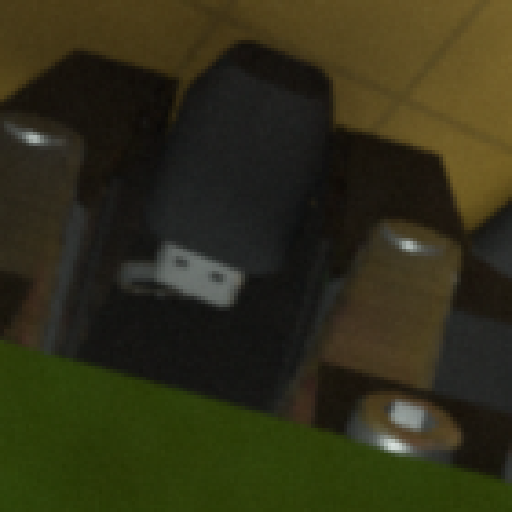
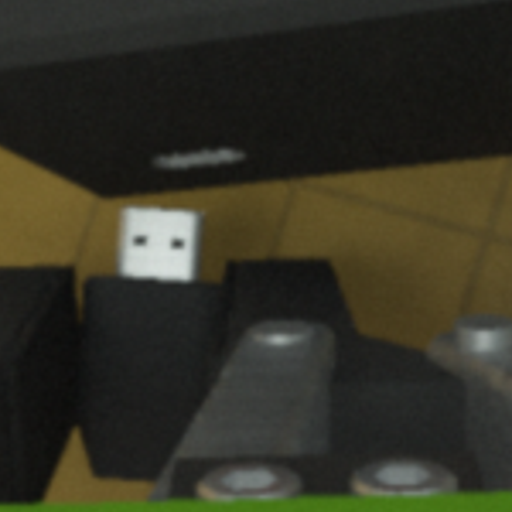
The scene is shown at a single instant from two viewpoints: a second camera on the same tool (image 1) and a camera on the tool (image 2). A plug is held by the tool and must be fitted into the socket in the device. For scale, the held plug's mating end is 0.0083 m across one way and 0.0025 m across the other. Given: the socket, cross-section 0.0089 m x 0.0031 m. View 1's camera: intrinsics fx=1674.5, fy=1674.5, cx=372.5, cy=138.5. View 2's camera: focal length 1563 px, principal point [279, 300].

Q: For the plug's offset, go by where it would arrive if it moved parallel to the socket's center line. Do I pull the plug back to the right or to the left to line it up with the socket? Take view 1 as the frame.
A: left
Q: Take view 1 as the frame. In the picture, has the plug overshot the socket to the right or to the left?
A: It has overshot to the right.
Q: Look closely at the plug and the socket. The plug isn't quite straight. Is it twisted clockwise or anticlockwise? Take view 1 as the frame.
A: clockwise
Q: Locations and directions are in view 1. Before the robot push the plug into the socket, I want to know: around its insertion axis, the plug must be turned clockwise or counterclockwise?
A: Counterclockwise
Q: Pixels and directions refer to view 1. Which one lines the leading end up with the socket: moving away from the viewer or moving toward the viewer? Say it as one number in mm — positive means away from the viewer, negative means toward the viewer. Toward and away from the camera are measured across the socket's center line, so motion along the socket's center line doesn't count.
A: +7.3
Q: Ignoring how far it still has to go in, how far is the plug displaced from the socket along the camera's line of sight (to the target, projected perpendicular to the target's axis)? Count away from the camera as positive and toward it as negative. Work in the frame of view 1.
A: -7.3 mm
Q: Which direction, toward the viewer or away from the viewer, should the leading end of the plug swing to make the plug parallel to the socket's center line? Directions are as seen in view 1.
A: away
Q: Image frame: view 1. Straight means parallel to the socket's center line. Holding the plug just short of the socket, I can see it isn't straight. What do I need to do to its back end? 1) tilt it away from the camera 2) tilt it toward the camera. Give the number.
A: 2
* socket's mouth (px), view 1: [165, 278]
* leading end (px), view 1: [192, 287]
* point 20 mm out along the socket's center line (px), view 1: [201, 129]
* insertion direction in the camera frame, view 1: [-0.25, 0.75, 0.61]
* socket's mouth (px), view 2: [198, 159]
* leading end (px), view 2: [162, 210]
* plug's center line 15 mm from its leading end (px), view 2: [151, 362]
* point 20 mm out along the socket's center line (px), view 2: [203, 351]
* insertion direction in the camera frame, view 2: [-0.03, -0.99, 0.16]
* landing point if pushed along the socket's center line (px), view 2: [160, 142]
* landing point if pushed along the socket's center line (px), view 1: [179, 335]
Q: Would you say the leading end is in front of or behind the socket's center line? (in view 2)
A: in front
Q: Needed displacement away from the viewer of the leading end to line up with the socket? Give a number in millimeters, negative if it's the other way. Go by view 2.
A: +6.8
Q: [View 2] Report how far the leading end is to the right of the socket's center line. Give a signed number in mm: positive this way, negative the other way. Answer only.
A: -3.7
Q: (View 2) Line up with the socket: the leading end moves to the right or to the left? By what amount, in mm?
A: 3.7 mm right
